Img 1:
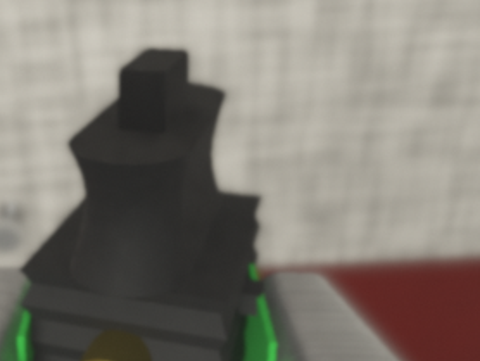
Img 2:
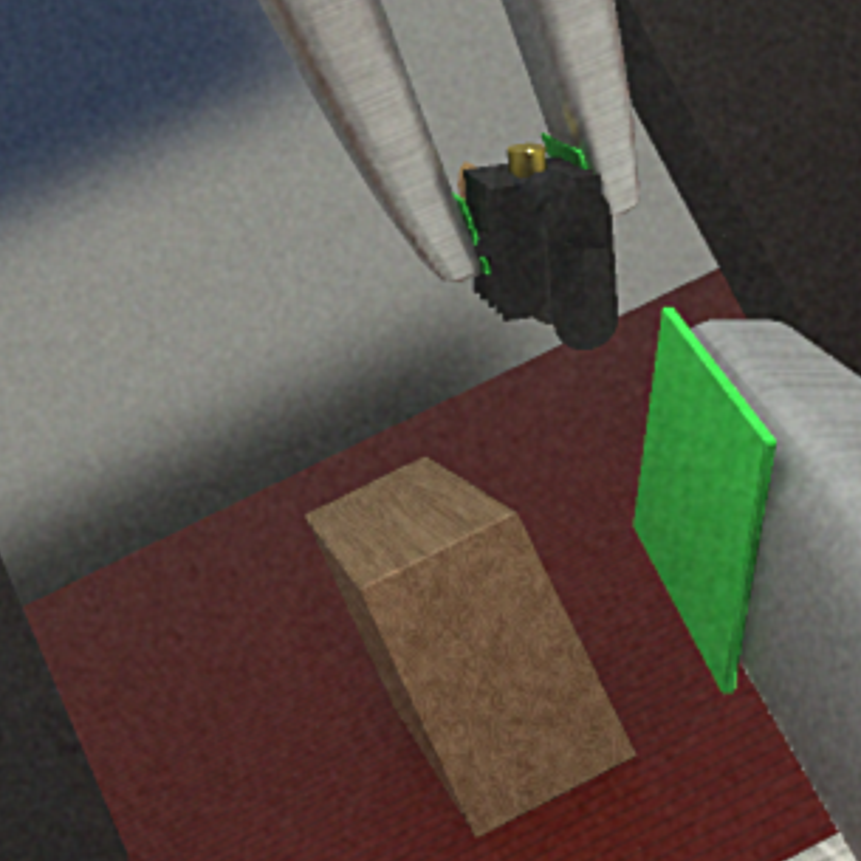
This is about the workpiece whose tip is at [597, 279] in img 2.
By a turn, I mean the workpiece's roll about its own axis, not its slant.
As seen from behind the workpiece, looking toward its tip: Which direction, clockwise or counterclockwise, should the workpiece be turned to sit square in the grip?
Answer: Clockwise
